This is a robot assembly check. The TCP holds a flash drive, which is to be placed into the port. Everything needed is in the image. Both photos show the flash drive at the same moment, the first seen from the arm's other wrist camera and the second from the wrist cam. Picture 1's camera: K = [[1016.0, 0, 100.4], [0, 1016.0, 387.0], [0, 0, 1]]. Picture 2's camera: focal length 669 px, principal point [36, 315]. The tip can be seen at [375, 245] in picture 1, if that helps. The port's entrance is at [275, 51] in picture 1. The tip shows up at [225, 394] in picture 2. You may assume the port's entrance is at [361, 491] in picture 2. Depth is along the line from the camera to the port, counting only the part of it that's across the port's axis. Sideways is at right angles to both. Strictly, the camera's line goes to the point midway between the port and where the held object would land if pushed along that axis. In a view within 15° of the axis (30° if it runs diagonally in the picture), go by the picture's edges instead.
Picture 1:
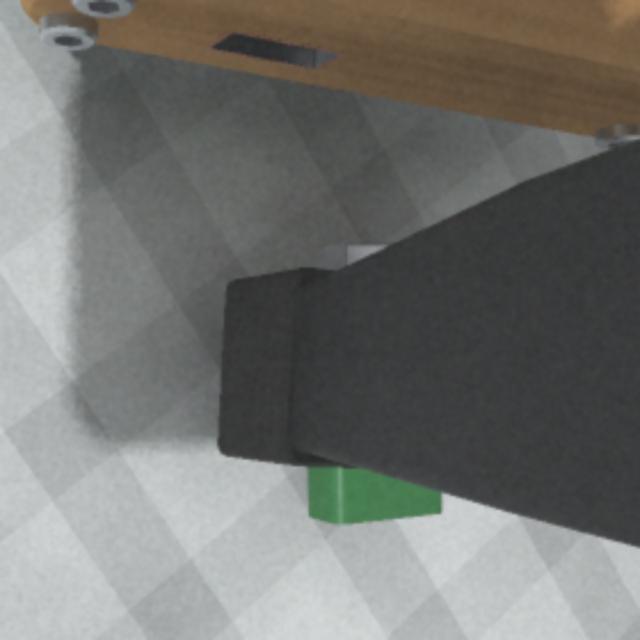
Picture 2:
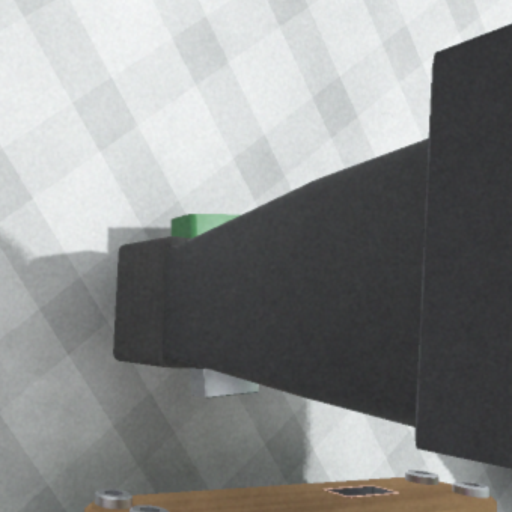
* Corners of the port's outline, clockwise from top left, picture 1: [209, 47], [232, 32], [341, 54], [314, 68]
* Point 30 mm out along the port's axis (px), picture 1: [260, 345]
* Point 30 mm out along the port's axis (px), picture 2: [369, 325]
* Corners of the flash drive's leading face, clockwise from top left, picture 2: [190, 396], [243, 391], [259, 392], [206, 398]
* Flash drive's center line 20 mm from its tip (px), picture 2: [218, 286]
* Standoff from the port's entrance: 16 mm
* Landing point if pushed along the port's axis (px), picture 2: [220, 481]
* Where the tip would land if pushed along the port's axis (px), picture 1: [381, 113]

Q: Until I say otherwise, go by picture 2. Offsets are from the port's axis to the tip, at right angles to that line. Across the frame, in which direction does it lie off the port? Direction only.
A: left

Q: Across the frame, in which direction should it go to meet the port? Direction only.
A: right

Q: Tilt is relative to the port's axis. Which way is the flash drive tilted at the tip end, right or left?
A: Right

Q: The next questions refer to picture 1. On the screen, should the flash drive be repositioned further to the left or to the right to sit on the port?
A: It should be repositioned further to the left.
